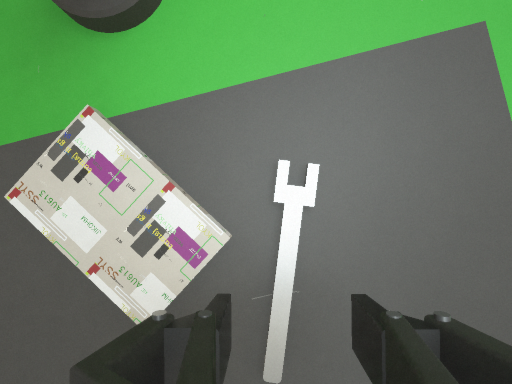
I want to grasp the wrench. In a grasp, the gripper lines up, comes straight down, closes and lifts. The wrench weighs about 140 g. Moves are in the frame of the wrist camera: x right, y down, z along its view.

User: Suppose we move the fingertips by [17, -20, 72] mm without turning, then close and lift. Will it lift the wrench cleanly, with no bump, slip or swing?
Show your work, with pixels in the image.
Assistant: Open fingertips: [265, 242] and [339, 242]
Their height above the table: 17 mm
Way in: clear.
Between the pads: nothing. They close 9 mm short of it.
Answer: No.

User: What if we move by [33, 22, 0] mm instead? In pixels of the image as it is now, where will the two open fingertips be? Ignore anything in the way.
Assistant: [310, 372] and [432, 373]

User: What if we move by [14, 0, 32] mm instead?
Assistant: [262, 293] and [357, 293]

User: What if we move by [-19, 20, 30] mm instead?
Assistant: [199, 332] and [295, 333]

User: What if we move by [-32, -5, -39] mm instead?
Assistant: [104, 368] and [283, 370]

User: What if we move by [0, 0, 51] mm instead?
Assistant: [239, 281] and [322, 281]

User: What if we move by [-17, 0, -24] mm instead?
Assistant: [172, 354] and [323, 356]

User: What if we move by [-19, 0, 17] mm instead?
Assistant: [194, 304] and [298, 305]

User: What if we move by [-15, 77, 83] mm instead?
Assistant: [220, 374] and [290, 375]
